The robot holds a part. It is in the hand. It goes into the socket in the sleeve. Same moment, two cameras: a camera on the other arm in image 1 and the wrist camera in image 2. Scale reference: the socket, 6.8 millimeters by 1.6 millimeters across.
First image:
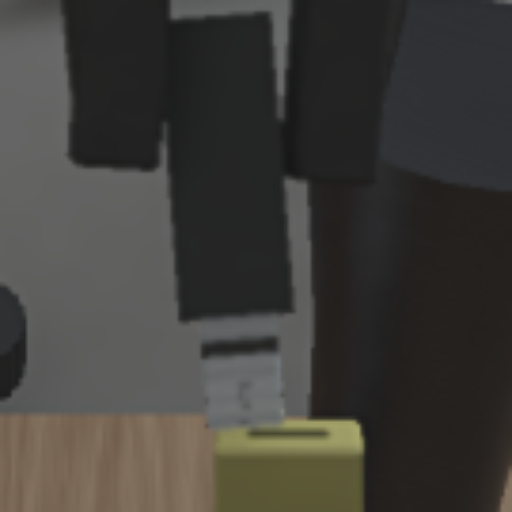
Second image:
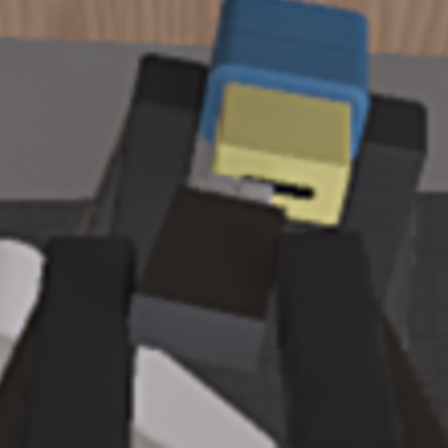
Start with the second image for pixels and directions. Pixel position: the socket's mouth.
[276, 188]

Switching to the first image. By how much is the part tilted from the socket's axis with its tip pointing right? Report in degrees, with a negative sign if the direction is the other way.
4.3

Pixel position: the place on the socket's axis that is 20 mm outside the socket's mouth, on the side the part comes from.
[288, 185]

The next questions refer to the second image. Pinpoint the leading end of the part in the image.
[238, 182]

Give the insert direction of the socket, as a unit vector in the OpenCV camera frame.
[0.09, -0.49, 0.87]

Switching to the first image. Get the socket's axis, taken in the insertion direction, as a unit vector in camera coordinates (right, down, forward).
[0.00, 0.97, 0.26]

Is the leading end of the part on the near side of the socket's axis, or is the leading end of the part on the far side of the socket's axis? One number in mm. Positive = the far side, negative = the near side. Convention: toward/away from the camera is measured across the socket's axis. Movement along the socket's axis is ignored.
0.2

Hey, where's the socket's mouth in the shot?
[288, 433]

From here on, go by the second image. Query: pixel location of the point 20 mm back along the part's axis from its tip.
[214, 266]

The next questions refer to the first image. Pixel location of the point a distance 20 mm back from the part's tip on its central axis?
[226, 175]

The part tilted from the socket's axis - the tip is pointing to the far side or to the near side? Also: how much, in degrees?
Near side, 19.3°

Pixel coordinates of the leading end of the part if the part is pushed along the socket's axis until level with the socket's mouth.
[246, 432]

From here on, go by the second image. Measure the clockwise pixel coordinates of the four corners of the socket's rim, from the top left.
[240, 173], [316, 187], [313, 202], [237, 188]

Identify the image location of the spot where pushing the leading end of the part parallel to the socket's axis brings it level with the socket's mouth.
[239, 179]

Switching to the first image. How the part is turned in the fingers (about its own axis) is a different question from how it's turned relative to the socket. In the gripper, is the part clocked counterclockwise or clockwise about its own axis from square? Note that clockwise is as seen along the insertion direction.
Clockwise

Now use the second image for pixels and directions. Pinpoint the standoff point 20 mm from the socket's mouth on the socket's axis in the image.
[262, 350]

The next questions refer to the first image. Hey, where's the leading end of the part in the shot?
[246, 427]

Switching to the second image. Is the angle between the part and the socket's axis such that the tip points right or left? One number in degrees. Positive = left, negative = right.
-2.8

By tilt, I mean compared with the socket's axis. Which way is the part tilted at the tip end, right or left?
Right
